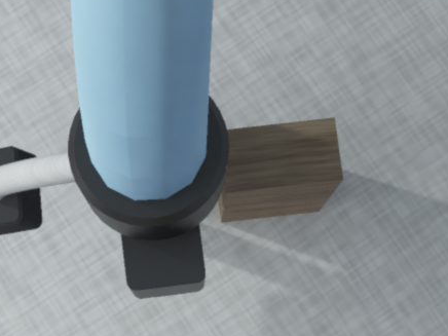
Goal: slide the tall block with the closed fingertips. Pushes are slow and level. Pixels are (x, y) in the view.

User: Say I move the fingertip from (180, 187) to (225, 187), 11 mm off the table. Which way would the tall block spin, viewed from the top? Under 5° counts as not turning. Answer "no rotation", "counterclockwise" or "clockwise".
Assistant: no rotation

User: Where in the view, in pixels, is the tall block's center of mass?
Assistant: (273, 174)

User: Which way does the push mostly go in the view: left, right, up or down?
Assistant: right
